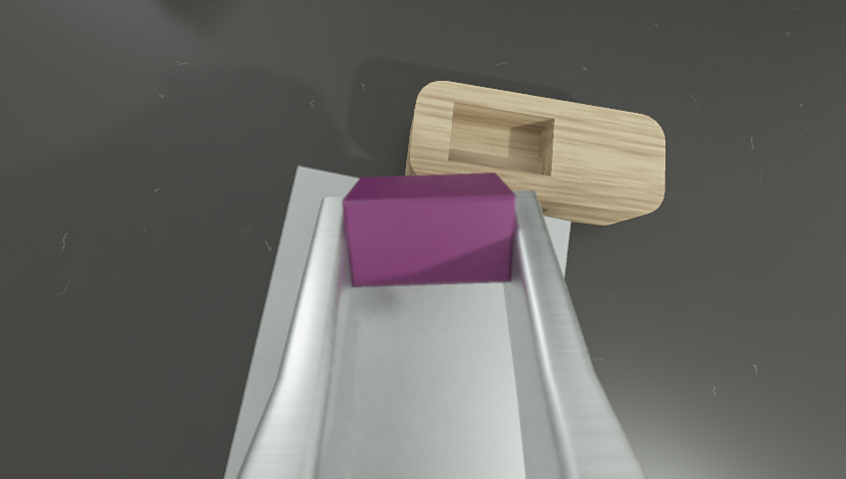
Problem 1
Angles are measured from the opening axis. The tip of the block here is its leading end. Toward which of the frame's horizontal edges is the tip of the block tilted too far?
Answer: Toward the top edge
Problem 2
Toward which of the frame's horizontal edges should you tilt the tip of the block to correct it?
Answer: Toward the bottom edge
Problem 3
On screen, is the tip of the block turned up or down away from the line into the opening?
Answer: up
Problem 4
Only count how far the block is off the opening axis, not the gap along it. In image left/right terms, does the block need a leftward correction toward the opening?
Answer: No
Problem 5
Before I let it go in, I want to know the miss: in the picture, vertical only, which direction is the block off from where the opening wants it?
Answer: Down
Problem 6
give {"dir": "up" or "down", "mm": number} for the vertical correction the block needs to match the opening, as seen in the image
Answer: {"dir": "up", "mm": 29.1}
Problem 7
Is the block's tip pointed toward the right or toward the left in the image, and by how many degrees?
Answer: Toward the right, 6.1°
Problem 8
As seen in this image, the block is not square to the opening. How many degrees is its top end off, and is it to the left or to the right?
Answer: 6.1 degrees, to the left
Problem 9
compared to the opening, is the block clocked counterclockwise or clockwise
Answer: counterclockwise
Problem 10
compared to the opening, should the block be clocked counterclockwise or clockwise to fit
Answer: clockwise
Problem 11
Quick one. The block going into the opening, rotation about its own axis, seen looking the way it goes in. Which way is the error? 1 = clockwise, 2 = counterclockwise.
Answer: 2
